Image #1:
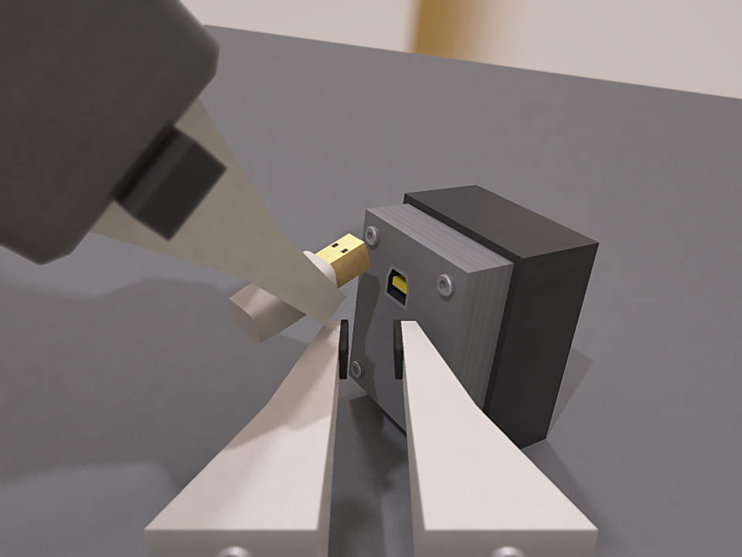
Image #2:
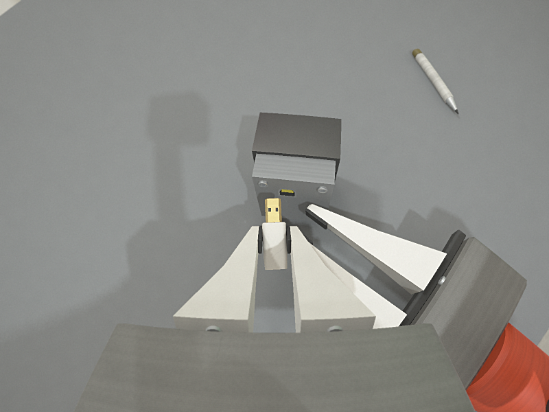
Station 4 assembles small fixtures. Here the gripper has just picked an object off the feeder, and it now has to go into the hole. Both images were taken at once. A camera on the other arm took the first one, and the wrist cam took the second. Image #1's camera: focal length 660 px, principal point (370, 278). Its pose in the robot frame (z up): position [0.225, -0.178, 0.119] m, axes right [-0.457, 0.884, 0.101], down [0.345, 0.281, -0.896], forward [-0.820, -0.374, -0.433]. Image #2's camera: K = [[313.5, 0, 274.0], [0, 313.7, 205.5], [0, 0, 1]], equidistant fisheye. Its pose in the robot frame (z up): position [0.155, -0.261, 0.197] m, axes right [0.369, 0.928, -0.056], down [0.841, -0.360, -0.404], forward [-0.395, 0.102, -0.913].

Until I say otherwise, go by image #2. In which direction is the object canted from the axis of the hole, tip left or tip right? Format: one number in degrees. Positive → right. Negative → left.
-11
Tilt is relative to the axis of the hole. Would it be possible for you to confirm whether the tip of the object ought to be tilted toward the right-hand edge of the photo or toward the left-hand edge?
It ought to be tilted toward the right-hand edge.
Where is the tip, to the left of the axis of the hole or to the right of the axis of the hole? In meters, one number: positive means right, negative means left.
-0.0070
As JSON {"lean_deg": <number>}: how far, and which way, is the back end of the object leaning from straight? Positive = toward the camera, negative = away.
{"lean_deg": -16}
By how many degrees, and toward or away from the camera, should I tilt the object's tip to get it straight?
16 degrees, away from the camera.
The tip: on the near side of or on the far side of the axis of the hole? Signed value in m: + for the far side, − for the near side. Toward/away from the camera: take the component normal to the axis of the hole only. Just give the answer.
-0.0084
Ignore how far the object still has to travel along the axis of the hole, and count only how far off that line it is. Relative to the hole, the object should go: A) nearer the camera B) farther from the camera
B
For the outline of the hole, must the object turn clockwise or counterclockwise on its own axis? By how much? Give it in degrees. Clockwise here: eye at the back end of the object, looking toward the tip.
4° counterclockwise
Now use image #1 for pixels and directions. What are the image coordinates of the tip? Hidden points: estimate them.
(358, 249)
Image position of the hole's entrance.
(397, 286)
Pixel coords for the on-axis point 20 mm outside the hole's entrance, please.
(329, 300)
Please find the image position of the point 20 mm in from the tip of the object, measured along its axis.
(295, 288)
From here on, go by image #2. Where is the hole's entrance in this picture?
(287, 192)
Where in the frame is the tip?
(272, 199)
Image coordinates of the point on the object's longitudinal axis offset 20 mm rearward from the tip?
(274, 238)
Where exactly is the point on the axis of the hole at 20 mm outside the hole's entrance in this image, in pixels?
(282, 227)
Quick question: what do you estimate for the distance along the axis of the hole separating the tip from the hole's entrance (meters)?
0.0089
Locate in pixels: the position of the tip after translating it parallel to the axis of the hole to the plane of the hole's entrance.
(275, 183)
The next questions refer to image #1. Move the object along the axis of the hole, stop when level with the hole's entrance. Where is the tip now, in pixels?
(387, 244)
